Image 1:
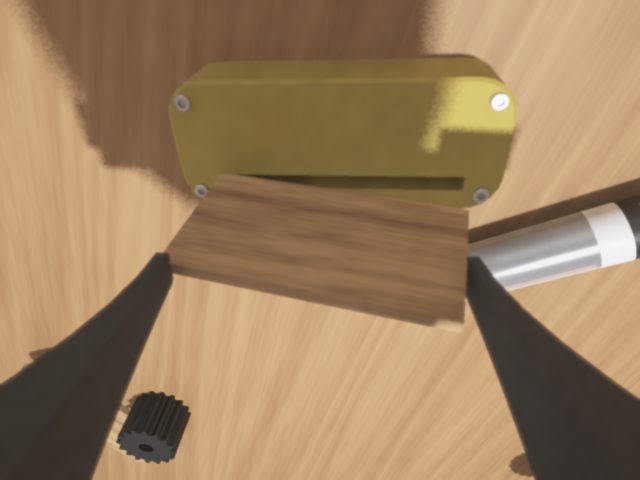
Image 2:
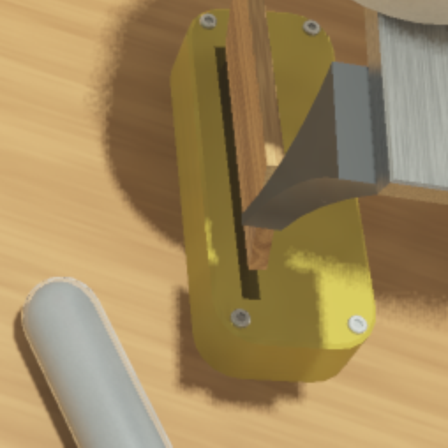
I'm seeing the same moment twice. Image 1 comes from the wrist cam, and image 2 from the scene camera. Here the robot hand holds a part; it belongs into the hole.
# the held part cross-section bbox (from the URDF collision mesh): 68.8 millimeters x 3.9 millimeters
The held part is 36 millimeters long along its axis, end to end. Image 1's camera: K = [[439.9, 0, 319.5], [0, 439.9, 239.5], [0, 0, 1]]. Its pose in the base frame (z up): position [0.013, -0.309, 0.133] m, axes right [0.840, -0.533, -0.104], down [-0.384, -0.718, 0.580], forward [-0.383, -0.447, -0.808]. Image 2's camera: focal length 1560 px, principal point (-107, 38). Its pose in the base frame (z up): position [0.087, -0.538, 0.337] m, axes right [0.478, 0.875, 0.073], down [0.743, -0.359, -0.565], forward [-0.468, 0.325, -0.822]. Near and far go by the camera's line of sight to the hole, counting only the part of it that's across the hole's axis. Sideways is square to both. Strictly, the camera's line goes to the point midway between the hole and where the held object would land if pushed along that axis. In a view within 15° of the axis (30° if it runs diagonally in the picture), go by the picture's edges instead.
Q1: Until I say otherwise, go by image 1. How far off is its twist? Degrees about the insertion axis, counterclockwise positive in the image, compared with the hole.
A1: -3

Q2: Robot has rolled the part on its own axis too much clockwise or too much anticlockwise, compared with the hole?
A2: clockwise

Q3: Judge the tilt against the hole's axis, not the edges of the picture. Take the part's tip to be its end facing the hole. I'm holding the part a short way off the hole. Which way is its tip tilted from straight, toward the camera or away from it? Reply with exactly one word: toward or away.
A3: toward

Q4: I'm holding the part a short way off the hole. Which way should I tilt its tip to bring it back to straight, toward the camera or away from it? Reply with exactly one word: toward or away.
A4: away

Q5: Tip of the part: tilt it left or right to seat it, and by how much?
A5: Left by 8°

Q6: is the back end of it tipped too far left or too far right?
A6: left
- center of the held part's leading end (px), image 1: (338, 195)
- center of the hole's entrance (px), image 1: (340, 182)
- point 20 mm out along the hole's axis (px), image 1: (335, 219)
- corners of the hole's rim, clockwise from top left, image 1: (222, 174), (464, 177), (462, 190), (225, 186)
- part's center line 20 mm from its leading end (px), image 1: (319, 244)
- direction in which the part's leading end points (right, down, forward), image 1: [0.26, -0.67, 0.69]
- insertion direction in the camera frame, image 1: [0.10, -0.58, 0.81]
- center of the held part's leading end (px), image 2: (244, 150)
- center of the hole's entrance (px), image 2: (236, 166)
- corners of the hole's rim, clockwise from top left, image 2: (214, 46), (231, 47), (260, 300), (242, 299)
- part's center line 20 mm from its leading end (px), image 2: (253, 93)
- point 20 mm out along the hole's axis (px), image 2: (258, 122)
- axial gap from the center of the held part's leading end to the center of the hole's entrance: 8 mm
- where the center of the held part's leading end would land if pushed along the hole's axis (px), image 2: (236, 166)
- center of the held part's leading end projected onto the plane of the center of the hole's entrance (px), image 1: (340, 182)

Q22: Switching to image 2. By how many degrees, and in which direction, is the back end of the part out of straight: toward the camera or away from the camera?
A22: 5°, away from the camera
